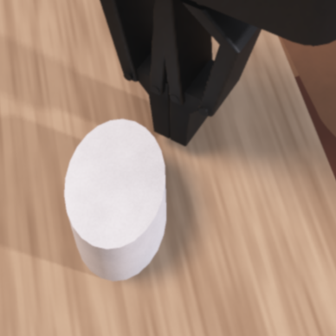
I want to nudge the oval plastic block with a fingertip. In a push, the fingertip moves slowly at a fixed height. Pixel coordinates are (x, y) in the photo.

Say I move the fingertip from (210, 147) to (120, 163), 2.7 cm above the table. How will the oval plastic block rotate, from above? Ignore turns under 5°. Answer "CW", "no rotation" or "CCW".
CCW
